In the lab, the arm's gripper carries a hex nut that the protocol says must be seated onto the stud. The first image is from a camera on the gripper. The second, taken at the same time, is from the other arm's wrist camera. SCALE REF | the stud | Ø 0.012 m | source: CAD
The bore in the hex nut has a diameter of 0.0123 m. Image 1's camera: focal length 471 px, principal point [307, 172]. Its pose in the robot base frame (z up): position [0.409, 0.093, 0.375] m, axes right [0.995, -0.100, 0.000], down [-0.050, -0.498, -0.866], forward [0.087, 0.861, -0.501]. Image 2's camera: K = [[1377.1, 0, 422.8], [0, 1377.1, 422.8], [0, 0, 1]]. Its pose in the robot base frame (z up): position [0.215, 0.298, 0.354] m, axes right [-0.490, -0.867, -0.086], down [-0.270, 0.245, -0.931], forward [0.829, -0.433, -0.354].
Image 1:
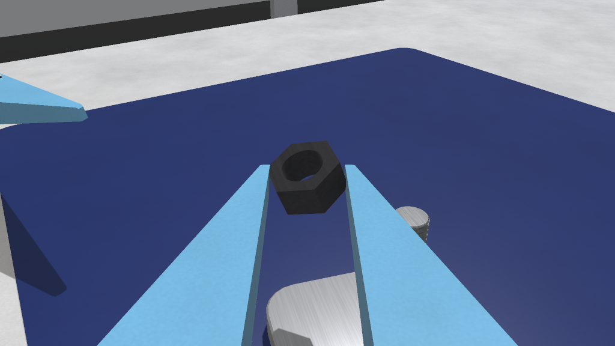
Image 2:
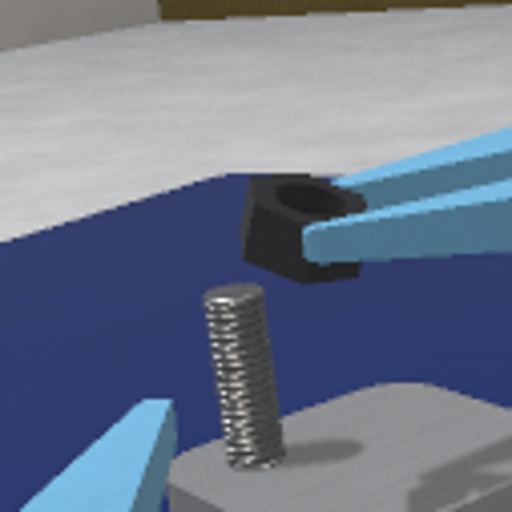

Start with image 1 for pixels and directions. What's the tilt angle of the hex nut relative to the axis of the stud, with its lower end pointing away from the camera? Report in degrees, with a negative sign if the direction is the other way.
16
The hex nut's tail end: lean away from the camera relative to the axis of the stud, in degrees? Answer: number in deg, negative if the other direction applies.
-16
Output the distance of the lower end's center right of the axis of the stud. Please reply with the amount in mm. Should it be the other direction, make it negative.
-30.3
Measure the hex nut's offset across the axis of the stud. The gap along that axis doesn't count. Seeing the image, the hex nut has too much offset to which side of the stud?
The left
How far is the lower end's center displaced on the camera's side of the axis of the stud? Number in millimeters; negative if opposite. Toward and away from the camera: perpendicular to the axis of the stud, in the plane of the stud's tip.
8.2
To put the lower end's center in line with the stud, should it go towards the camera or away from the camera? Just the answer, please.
away
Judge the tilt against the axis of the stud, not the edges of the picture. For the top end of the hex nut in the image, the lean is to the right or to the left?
left
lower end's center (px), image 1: [312, 189]
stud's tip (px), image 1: [410, 215]
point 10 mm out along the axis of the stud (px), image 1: [414, 189]
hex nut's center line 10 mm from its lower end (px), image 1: [302, 165]
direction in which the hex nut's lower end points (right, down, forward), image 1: [0.30, 0.69, 0.66]
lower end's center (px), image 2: [298, 255]
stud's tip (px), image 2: [233, 291]
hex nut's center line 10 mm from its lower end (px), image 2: [310, 200]
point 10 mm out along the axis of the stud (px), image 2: [225, 239]
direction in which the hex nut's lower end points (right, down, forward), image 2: [-0.24, 0.83, 0.51]
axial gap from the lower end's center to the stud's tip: 12.3 mm
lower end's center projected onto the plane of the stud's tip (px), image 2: [306, 326]
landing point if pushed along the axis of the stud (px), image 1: [312, 223]
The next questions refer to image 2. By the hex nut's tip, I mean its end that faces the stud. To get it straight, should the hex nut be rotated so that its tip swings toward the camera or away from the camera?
Toward the camera
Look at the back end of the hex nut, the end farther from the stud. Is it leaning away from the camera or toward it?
Toward it
